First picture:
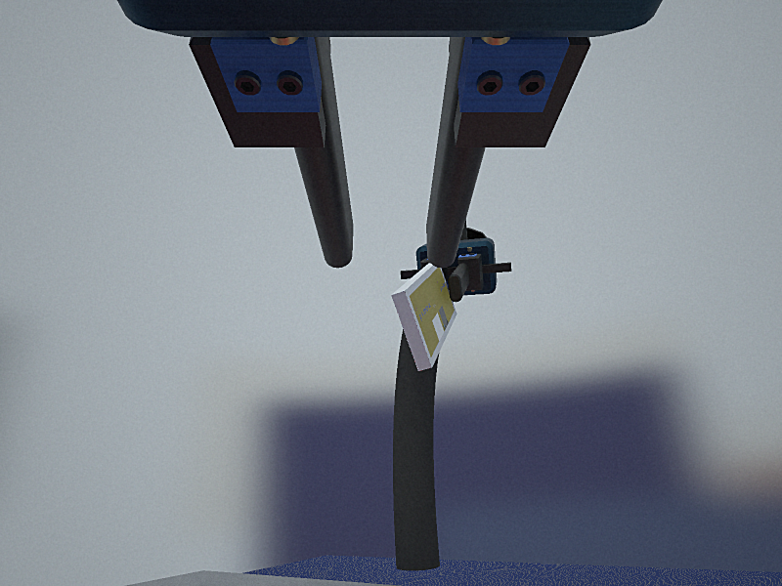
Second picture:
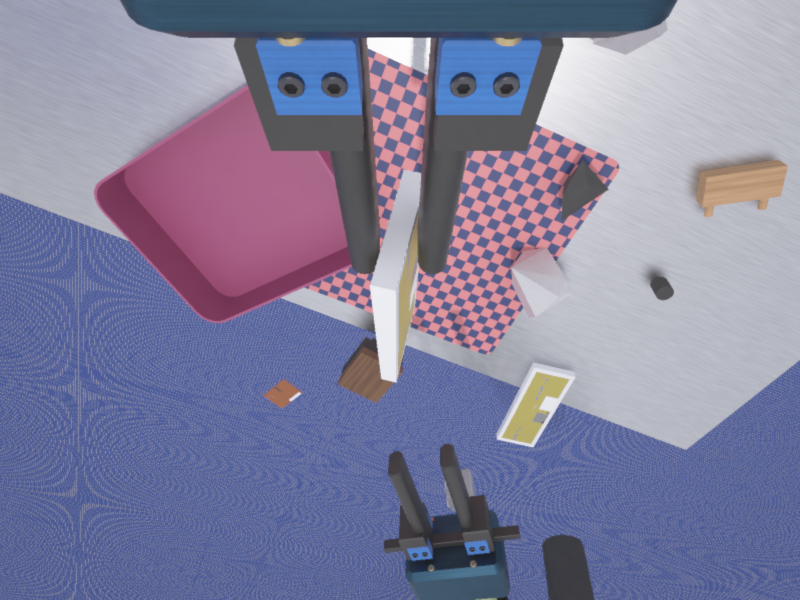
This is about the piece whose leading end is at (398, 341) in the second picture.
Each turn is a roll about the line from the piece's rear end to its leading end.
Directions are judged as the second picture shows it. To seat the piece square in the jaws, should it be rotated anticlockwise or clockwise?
anticlockwise
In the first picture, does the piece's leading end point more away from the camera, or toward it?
toward
